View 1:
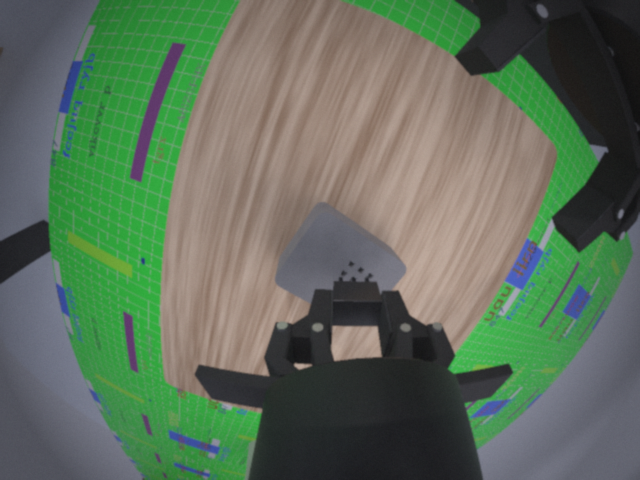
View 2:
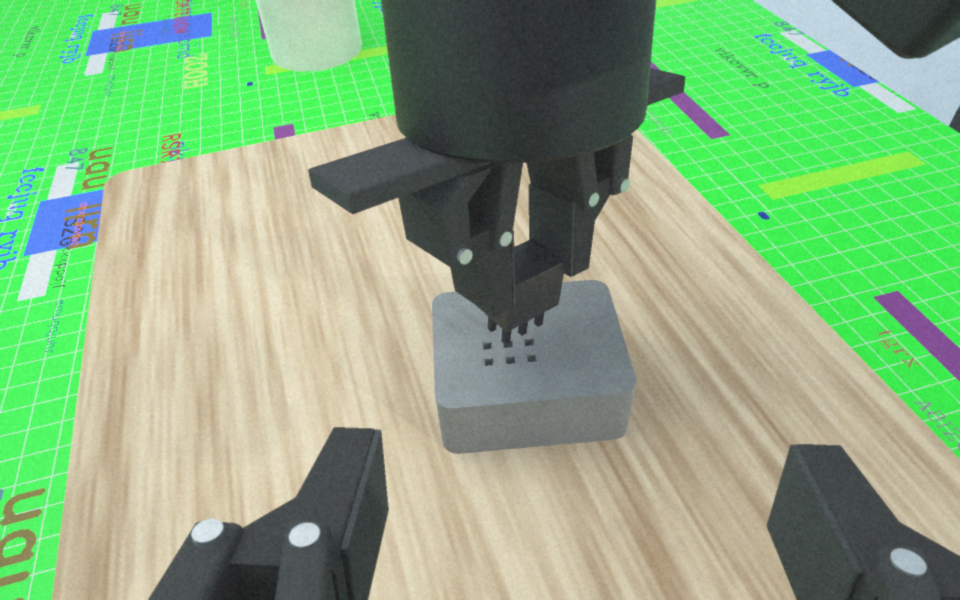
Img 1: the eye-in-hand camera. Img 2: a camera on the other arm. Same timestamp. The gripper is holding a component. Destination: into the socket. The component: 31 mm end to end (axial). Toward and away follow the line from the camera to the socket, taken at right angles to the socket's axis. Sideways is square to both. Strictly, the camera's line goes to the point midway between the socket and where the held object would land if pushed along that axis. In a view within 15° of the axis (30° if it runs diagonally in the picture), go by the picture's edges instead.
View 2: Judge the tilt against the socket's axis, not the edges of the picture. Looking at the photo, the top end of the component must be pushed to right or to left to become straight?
left
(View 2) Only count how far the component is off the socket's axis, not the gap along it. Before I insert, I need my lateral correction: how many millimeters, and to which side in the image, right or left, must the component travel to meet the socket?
2.4 mm, left
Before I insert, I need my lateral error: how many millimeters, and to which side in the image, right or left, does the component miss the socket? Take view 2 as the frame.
2.4 mm, right
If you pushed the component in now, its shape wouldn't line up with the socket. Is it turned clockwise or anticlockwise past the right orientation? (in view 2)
It's turned anticlockwise past it.
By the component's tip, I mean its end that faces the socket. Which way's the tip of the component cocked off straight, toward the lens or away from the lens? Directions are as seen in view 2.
Toward
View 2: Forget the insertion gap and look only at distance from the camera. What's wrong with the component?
Too far from the camera.
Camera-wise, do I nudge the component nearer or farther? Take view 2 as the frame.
nearer
